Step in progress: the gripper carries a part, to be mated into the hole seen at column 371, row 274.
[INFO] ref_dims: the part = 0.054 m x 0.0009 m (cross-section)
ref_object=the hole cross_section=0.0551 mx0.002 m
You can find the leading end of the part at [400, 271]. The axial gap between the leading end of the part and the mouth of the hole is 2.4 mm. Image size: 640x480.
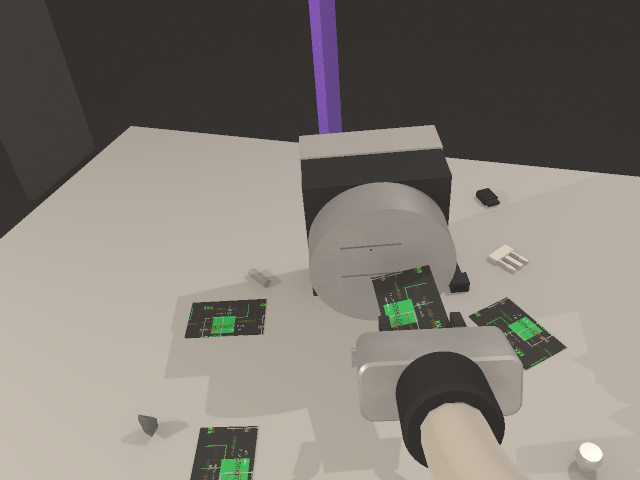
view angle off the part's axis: 51 degrees
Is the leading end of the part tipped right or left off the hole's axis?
left
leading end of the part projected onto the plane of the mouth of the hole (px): [399, 270]
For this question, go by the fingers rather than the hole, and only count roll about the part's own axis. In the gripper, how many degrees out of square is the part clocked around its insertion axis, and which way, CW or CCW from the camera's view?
7° CCW
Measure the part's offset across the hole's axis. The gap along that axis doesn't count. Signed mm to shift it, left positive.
26.2 mm
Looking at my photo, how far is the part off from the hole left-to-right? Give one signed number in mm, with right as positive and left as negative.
+26.2 mm
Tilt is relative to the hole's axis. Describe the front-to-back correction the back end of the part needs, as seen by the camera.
Leaning toward the camera
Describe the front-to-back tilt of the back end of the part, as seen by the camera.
Leaning away from the camera
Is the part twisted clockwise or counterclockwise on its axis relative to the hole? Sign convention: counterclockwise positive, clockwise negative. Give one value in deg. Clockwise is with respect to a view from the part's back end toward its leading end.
7
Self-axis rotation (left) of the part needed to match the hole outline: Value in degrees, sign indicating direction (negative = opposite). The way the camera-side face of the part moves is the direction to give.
-7
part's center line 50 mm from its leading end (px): [413, 315]
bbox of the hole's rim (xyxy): [342, 271, 400, 277]
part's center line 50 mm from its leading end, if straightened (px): [408, 310]
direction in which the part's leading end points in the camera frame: [-0.14, -0.70, 0.70]
